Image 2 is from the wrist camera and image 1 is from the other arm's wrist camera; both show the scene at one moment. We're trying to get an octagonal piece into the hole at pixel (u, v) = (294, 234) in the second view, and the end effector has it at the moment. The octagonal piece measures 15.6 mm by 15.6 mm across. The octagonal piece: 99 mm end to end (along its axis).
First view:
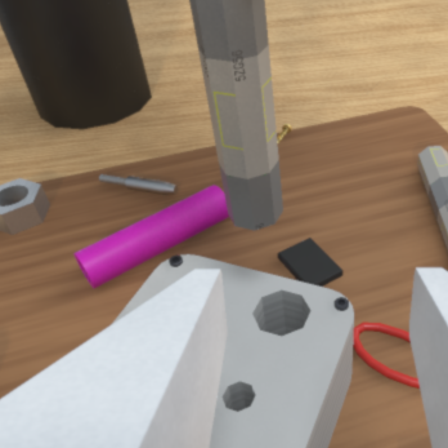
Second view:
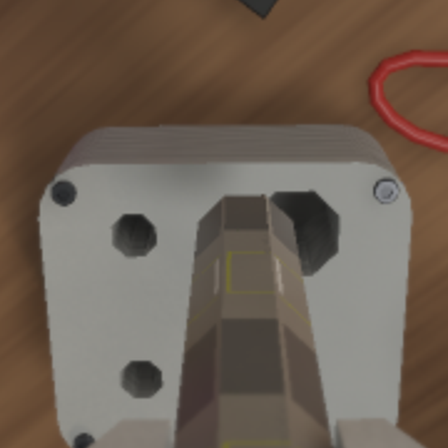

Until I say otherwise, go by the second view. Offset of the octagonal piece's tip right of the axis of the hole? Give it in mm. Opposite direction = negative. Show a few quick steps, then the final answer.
Leading end at [245, 238], hole at [294, 234]
Gap along the axis ≈ 31.3 mm
Pushed straight in, it lands at [243, 187]
Its miss has a component of 45.2 px left
Scale that way ≈ 5.06 px/mm
Offset = 45.2 / 5.06 = 8.9 mm
Answer: -8.9
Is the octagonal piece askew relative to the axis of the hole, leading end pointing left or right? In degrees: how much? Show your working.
Leading end at [245, 238]
50 mm back along its center line: [249, 370]
If it were straight, that would be at [249, 370]
The difference has a component of 0.0 px right
At about 8.28 px/mm, that's 0.0 / 8.28 = 0.0 mm
Its back end leans asin(0.0 / 50) = 0° that way
Answer: 0 degrees
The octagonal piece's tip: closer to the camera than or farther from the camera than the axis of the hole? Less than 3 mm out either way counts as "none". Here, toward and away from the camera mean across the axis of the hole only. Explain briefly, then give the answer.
The second view: leading end at [245, 238], hole at [294, 234]
The first view: leading end at [256, 214], hole at [281, 312]
Let g be the gap along the axis, d the offset away from the second view's camera, and s the offset to the right in the second view
s ≈ -8.9 mm
In the second view it looks -0.9 mm out along the axis: 0.32 g + 0.95 d + 0.07 s = -0.9
In the first view it looks 30.1 mm out along the axis: 0.63 g - 0.72 d - 0.27 s = 30.1
Solving: g = 31.5 mm, d = -10.9 mm
Answer: closer
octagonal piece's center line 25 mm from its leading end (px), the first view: [246, 144]
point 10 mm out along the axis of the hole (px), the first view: [279, 291]
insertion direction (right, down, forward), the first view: [0.04, 0.74, 0.67]
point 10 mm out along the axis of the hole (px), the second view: [297, 251]
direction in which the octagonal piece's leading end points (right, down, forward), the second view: [0.01, -0.42, 0.91]
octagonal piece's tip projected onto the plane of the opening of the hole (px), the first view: [265, 283]
